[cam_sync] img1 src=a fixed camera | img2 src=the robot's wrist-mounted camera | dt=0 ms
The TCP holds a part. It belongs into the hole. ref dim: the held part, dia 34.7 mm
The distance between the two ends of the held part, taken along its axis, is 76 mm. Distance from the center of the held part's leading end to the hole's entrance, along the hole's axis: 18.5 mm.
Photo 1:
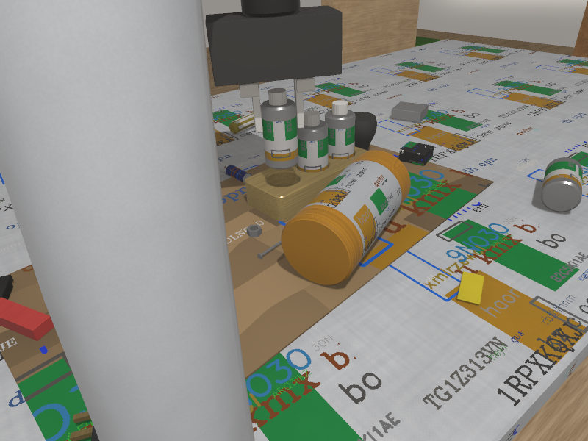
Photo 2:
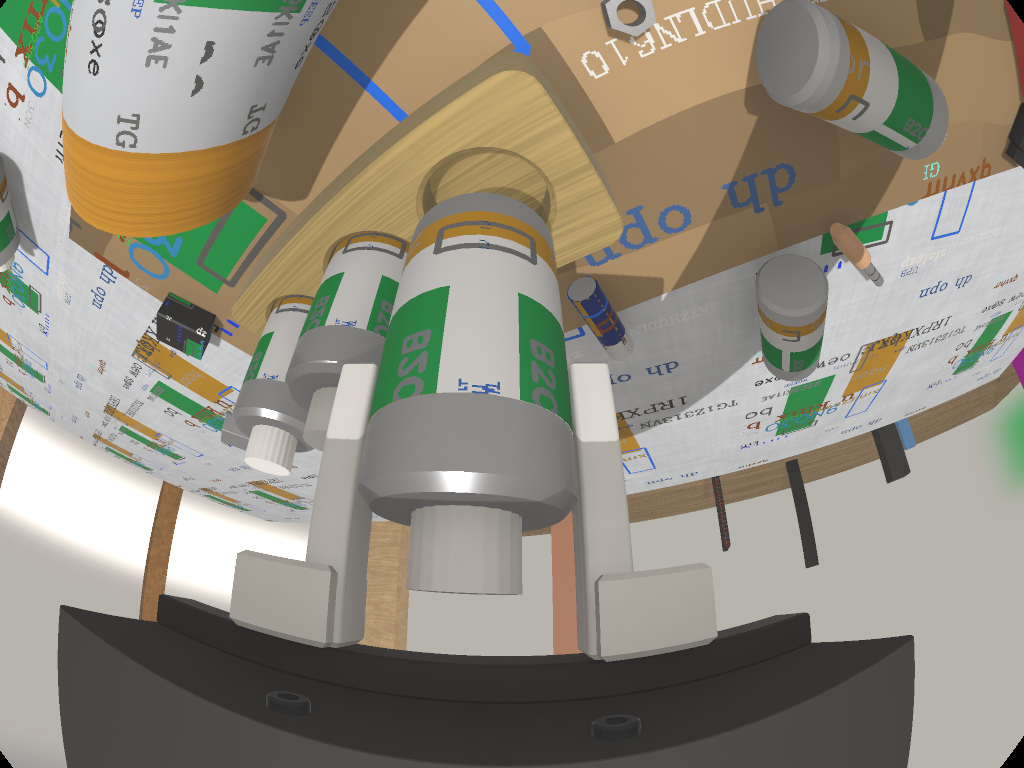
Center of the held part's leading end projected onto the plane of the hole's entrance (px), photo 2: (485, 208)
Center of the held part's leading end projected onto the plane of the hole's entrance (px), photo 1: (283, 178)
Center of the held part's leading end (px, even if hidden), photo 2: (482, 248)
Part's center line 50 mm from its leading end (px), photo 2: (470, 437)
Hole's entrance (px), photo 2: (485, 210)
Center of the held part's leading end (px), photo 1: (282, 162)
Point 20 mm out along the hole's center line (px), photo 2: (482, 253)
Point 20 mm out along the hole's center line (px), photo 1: (281, 161)
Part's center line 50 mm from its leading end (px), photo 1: (278, 116)
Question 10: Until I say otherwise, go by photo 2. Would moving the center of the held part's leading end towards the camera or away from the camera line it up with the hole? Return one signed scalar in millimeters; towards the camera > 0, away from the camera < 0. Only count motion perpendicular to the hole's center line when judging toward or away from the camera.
-0.6
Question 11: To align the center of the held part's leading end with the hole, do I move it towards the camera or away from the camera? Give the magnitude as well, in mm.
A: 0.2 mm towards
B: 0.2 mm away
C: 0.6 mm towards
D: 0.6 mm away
D
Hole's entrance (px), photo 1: (283, 178)
